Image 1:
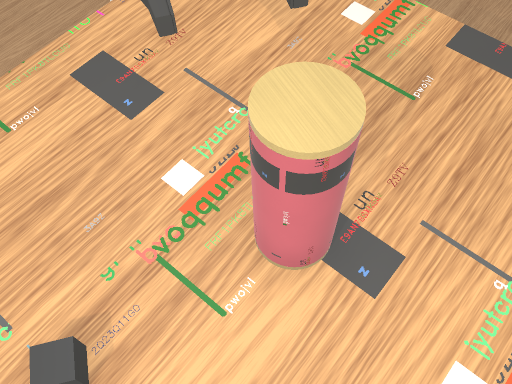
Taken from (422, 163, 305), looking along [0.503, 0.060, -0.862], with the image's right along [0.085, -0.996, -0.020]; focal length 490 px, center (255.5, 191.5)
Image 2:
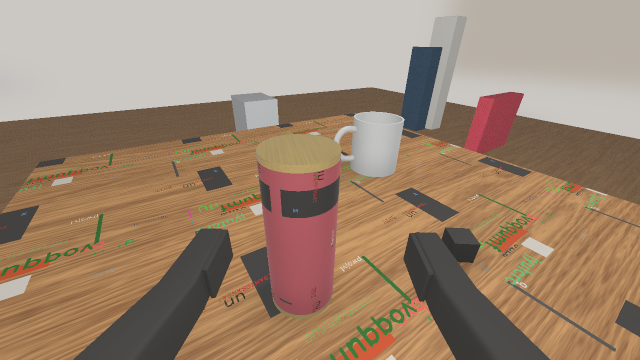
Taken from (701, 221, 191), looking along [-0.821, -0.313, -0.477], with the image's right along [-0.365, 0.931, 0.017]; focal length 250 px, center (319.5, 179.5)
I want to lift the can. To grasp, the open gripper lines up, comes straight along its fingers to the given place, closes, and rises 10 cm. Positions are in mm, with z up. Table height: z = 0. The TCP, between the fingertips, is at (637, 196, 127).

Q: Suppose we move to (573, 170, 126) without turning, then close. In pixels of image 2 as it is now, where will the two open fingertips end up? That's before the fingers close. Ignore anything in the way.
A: (265, 163) and (370, 165)

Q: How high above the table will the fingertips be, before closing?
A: 126 mm

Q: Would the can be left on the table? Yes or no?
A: Yes

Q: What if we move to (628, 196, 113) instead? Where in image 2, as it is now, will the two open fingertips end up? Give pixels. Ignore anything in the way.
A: (250, 253) and (401, 256)

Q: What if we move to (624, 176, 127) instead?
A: (212, 211) and (361, 214)
